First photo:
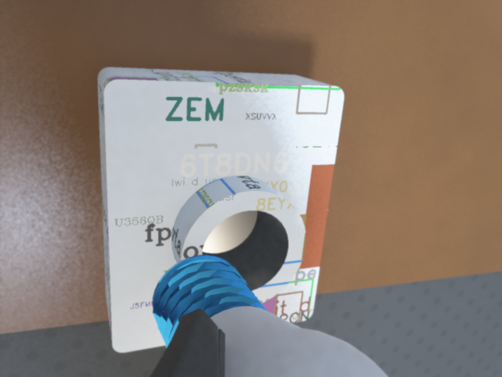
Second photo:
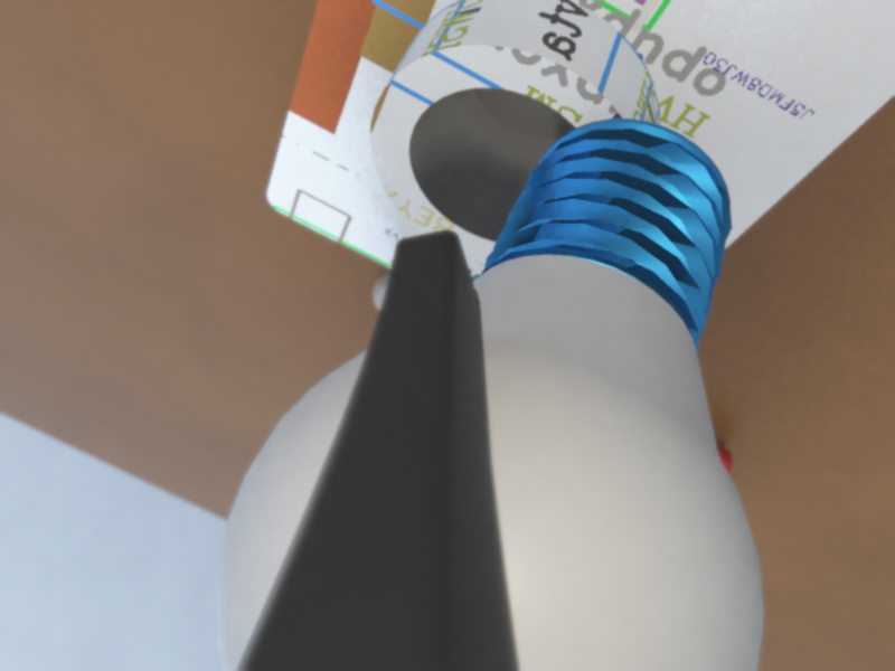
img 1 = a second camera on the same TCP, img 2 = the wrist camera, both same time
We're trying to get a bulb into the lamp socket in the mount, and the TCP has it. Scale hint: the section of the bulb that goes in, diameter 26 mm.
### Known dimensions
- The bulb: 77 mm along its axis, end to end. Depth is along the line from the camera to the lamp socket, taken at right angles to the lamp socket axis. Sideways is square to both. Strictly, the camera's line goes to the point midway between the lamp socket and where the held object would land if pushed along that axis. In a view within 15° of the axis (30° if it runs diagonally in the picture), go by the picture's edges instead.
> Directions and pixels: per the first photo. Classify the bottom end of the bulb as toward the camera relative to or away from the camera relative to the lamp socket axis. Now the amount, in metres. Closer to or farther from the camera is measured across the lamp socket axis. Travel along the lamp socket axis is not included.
Away, 0.0004 m
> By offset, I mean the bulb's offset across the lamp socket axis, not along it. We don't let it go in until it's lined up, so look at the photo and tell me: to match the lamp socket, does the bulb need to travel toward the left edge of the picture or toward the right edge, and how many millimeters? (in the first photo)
Toward the right edge, 18.0 mm
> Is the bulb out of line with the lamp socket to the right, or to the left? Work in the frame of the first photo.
left
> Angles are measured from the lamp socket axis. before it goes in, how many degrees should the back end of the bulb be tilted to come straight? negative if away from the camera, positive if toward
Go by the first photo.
+3°
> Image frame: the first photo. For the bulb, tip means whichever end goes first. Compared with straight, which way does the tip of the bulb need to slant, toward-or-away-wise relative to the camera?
Away from the camera
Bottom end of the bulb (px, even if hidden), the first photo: (196, 293)
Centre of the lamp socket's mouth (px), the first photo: (246, 253)
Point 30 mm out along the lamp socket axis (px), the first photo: (290, 313)
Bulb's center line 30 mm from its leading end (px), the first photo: (238, 366)
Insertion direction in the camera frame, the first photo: [-0.35, -0.34, 0.87]
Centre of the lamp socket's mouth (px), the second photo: (501, 173)
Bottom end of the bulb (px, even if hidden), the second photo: (629, 200)
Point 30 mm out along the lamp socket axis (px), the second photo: (431, 337)
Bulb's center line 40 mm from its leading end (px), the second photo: (535, 448)
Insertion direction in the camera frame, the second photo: [0.31, -0.75, 0.58]
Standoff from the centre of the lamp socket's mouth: 0.0032 m
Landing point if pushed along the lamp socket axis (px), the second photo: (633, 185)
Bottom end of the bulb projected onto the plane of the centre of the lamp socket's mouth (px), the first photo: (193, 287)
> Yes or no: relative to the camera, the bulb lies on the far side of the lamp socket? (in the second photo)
No
